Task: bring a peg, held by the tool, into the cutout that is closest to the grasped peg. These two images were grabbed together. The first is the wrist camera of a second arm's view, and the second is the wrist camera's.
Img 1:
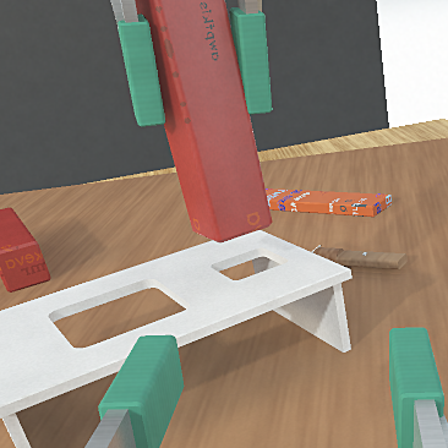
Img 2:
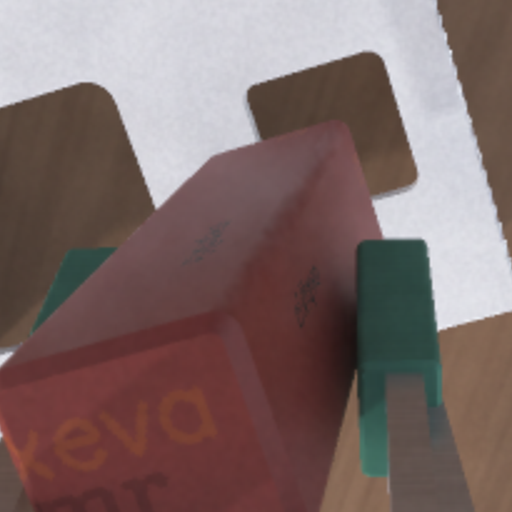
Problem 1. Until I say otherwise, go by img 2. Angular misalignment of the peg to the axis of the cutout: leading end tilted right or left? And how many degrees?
1° right
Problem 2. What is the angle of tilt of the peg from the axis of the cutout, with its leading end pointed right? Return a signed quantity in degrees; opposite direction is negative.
1
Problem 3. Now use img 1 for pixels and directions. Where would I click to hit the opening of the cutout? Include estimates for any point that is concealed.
(248, 263)
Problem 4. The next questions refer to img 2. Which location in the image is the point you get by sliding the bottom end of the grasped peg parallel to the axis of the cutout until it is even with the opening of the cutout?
(309, 180)
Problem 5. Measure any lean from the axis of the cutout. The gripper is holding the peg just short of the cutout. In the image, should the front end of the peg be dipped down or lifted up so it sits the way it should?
up
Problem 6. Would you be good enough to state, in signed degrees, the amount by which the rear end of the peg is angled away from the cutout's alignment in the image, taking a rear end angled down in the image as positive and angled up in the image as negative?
-2°
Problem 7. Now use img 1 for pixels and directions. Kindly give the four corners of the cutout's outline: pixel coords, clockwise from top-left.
(207, 265), (261, 246), (291, 261), (235, 281)
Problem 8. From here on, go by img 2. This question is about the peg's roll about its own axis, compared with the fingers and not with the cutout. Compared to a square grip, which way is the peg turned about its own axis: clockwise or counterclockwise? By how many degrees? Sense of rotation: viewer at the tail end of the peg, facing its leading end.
16° counterclockwise
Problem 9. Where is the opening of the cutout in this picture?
(331, 138)
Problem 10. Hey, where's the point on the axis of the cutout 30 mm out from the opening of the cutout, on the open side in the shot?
(306, 196)
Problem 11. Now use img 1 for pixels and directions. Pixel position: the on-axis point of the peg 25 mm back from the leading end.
(212, 147)
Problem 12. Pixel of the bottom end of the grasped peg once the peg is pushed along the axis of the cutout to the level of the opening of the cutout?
(242, 271)
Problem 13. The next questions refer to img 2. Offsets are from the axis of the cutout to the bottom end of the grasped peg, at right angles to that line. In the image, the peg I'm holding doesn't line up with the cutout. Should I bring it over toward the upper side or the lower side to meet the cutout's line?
upper
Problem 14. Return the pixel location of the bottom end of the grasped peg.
(297, 207)
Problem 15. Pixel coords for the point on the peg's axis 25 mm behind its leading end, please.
(267, 260)
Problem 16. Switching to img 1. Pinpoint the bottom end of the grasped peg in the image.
(233, 229)
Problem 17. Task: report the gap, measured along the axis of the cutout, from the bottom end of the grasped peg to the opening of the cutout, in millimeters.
13.9
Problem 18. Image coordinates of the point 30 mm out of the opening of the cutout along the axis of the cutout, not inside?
(228, 171)
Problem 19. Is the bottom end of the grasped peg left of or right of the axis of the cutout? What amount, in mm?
2.5 mm left
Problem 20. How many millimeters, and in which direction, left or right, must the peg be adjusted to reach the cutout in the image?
2.5 mm, right
